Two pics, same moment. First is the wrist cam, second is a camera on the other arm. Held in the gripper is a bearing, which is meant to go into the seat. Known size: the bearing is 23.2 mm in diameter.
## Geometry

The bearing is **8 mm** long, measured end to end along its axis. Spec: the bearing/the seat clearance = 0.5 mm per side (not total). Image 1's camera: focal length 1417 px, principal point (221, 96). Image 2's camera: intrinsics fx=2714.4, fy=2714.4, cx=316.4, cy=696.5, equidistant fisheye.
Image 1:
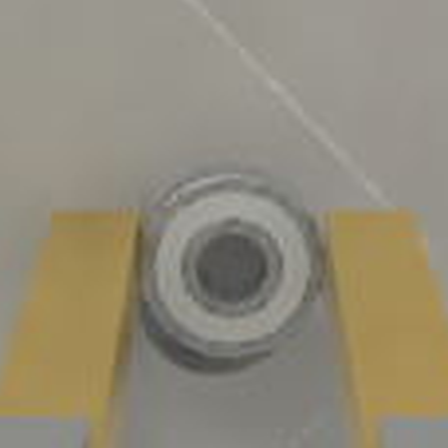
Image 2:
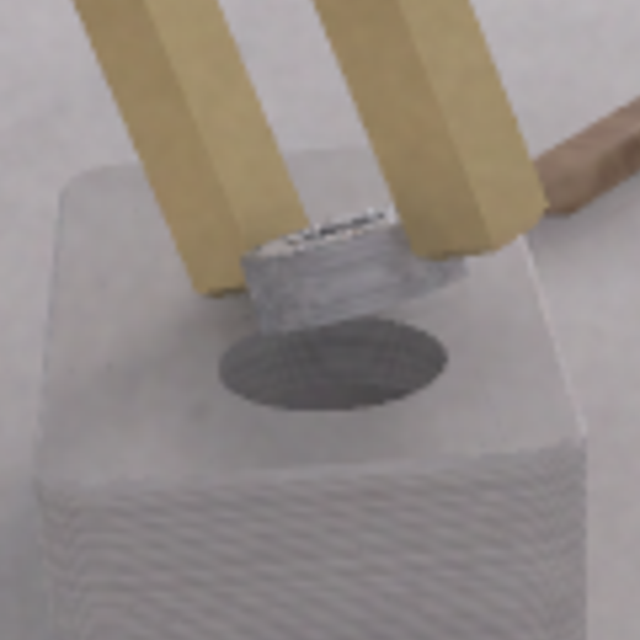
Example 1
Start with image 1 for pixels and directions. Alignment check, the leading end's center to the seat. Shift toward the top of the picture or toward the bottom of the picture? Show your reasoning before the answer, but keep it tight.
Leading end at (232, 252), seat at (224, 288)
Gap along the axis ≈ 4.7 mm
Pushed straight in, it lands at (219, 242)
Its miss has a component of 47.2 px toward the top of the picture
Scale that way ≈ 7.24 px/mm
Offset = 47.2 / 7.24 = 6.5 mm
Answer: down
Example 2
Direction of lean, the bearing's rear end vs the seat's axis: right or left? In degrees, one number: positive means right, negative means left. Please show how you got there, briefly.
Leading end at (232, 252)
10 mm back along its center line: (232, 272)
If it were straight, that would be at (259, 274)
The difference has a component of 26.2 px left
At about 7.62 px/mm, that's 26.2 / 7.62 = 3.4 mm
Its rear end leans asin(3.4 / 10) = 20° that way, so its leading end points right
Answer: -20
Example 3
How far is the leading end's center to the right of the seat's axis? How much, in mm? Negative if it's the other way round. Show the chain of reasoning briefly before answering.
Leading end at (232, 252), seat at (224, 288)
Gap along the axis ≈ 4.7 mm
Pushed straight in, it lands at (219, 242)
Its miss has a component of 4.6 px left
Scale that way ≈ 7.07 px/mm
Offset = 4.6 / 7.07 = 0.7 mm
Answer: -0.7
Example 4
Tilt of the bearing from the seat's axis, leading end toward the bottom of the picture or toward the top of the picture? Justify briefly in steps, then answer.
Leading end at (232, 252)
10 mm back along its center line: (232, 272)
If it were straight, that would be at (259, 274)
The difference has a component of 3.3 px toward the top of the picture
At about 7.84 px/mm, that's 3.3 / 7.84 = 0.4 mm
Its rear end leans asin(0.4 / 10) = 2° that way, so its leading end points toward the bottom of the picture
Answer: down
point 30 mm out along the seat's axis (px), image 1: (312, 367)
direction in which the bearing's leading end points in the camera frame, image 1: [0.01, -0.14, 0.99]
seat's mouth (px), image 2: (332, 362)
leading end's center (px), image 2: (365, 299)
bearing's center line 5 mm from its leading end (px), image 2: (352, 254)
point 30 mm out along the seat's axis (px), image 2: (316, 92)
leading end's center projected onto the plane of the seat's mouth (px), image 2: (367, 339)
